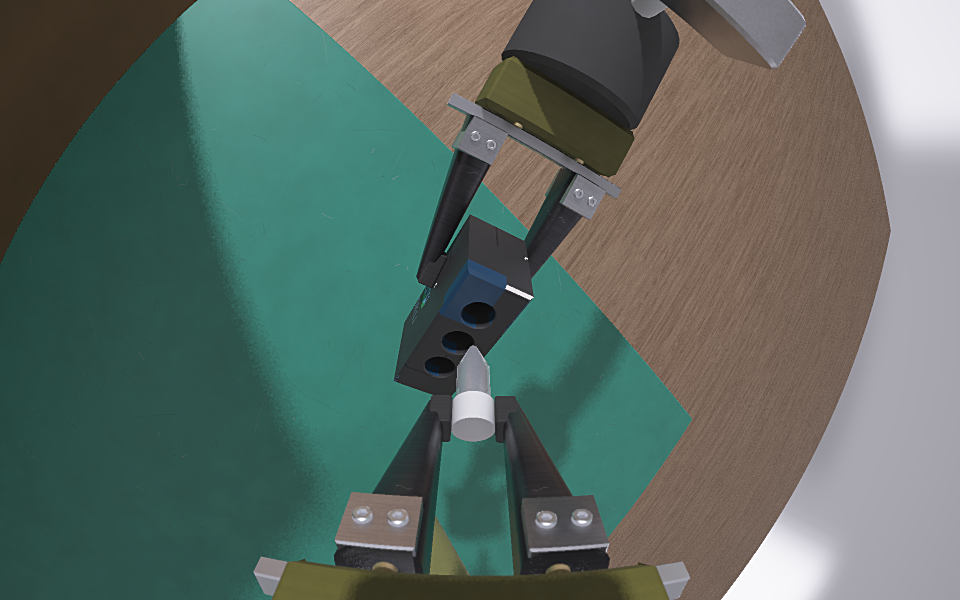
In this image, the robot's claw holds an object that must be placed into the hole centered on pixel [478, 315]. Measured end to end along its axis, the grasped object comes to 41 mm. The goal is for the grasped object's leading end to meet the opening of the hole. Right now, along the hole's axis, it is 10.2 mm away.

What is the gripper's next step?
Shift the object 1.9 mm right and 9.2 mm to the near side. Then guide it straight in.
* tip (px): (473, 348)
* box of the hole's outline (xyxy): [461, 303, 495, 328]
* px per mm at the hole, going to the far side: 1.8
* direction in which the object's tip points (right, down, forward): [-0.01, -0.63, 0.78]
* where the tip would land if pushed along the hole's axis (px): (473, 331)
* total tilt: 1°
